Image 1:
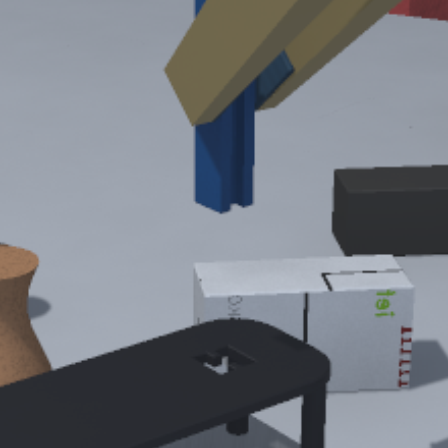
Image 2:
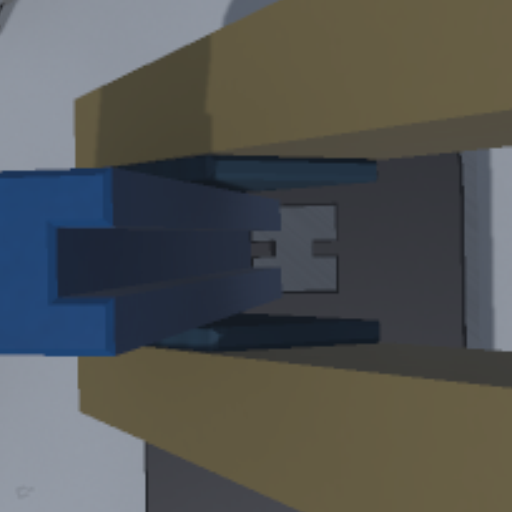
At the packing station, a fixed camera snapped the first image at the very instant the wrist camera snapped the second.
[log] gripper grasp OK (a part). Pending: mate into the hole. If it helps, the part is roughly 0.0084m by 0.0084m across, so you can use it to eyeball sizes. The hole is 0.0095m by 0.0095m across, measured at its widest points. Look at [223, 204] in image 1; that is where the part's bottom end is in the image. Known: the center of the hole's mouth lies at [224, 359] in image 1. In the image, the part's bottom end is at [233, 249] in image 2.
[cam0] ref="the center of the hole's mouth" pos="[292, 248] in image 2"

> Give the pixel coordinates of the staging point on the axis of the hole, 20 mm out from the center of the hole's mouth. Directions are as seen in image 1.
[225, 270]
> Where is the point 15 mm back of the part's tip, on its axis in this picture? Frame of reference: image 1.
[224, 133]
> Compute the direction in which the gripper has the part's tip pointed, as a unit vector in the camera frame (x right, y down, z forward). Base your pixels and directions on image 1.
[0.03, 0.93, 0.36]
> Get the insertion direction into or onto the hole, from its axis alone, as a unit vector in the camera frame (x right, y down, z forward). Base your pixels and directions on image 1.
[0.03, 0.93, 0.36]
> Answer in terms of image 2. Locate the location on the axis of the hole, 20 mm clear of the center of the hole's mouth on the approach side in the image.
[266, 249]
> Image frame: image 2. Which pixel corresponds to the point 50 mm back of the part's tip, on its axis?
[68, 260]
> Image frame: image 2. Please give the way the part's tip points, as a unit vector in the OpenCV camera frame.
[0.32, -0.01, 0.95]
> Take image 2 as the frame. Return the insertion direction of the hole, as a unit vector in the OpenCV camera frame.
[0.32, 0.00, 0.95]
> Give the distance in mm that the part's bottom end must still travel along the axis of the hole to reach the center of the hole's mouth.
34.2 mm
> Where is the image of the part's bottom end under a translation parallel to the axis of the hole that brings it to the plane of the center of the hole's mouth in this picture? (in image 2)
[284, 248]
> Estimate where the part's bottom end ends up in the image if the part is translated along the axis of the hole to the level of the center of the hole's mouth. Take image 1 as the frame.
[222, 357]
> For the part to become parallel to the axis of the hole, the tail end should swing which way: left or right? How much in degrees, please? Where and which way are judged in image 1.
0 degrees
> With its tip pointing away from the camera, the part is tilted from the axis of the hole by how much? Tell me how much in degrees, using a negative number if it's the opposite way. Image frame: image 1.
0
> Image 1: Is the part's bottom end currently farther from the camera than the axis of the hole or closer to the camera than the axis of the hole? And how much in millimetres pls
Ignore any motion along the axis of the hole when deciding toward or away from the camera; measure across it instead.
farther, 0.6 mm
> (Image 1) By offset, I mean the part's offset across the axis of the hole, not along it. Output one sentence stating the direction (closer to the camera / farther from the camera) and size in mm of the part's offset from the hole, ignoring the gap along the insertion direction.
The part is 0.6 mm farther from the camera.
